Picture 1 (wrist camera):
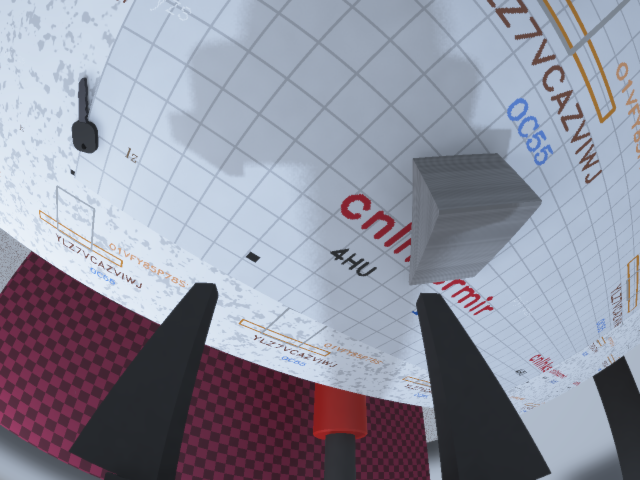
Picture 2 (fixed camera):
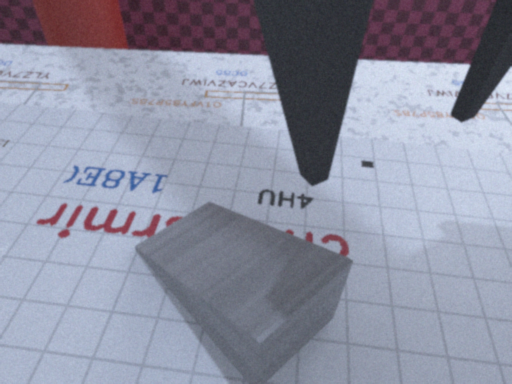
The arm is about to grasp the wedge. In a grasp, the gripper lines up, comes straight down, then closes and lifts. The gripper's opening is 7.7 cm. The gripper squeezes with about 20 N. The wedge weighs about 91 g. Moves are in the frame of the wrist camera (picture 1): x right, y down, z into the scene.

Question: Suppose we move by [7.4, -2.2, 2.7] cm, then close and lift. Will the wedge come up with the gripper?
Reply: Yes.

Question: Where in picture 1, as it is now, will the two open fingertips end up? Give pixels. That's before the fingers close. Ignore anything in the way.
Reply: [395, 233] and [526, 240]

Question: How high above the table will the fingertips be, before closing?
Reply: 2.5 cm

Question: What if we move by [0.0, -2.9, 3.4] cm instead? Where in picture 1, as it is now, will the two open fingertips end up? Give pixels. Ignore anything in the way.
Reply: [239, 218] and [396, 225]

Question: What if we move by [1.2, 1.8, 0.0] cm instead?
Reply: [249, 334] and [444, 339]

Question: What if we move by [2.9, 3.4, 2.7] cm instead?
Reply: [299, 349] and [450, 349]

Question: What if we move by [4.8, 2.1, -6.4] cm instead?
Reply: [366, 454] and [624, 392]

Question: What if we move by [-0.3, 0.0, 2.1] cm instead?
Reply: [226, 281] and [397, 289]

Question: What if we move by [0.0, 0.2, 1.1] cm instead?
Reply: [226, 289] and [409, 297]

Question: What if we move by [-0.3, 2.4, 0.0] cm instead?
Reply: [213, 347] and [406, 356]

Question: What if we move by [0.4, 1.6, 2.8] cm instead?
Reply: [245, 313] and [406, 319]
